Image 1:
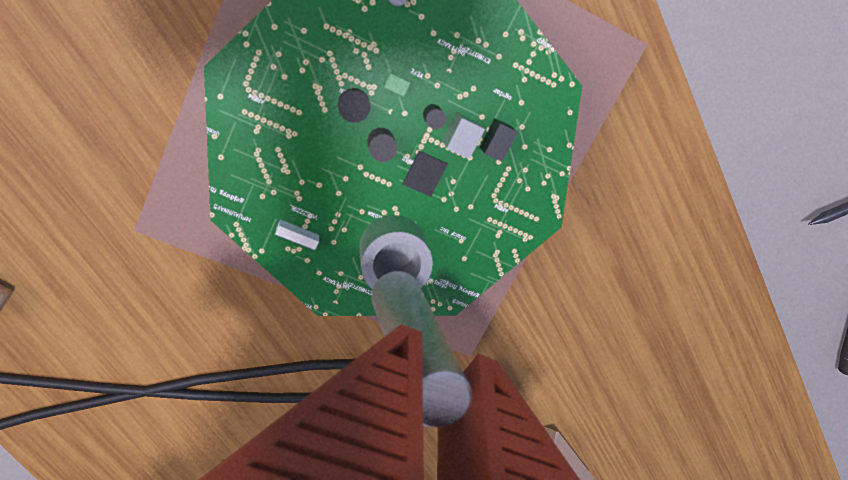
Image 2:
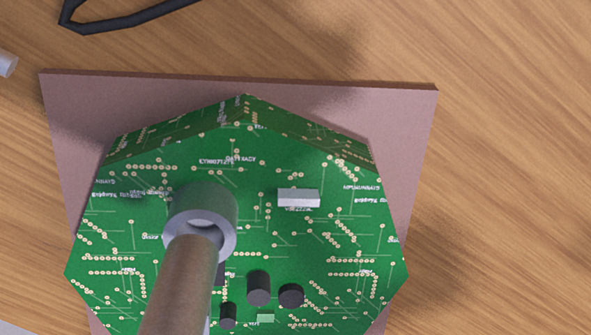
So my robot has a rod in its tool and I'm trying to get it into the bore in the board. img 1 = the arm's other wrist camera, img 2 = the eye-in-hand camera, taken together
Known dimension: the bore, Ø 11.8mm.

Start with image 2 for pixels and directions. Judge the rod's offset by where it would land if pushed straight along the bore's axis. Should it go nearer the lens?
No
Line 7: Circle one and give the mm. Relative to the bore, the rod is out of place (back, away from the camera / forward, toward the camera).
Forward, toward the camera, 3.3 mm
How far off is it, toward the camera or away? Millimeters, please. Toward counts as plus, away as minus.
+3.3 mm
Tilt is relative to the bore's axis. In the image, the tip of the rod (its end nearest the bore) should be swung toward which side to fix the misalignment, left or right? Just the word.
left
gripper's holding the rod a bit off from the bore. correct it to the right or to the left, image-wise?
to the right
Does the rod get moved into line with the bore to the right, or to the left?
right
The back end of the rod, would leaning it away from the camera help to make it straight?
No
